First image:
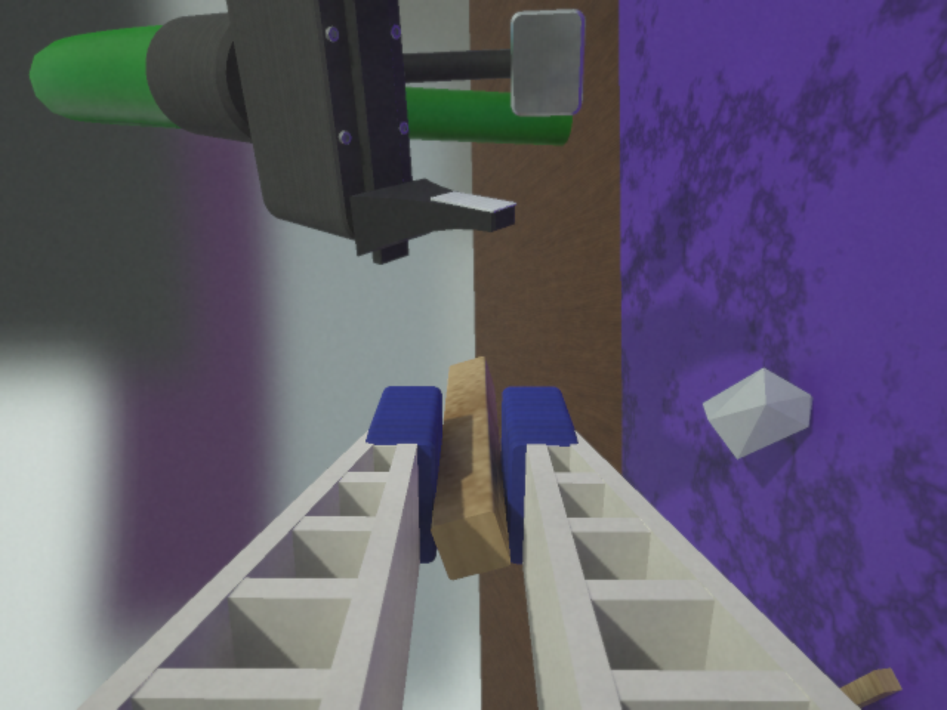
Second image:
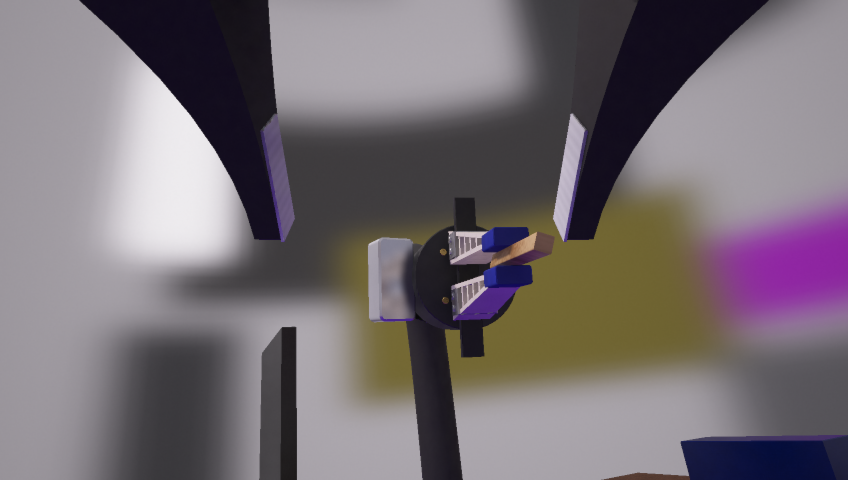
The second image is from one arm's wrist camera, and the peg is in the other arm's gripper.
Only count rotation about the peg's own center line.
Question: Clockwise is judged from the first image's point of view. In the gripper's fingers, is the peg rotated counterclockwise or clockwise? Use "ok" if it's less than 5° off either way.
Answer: counterclockwise
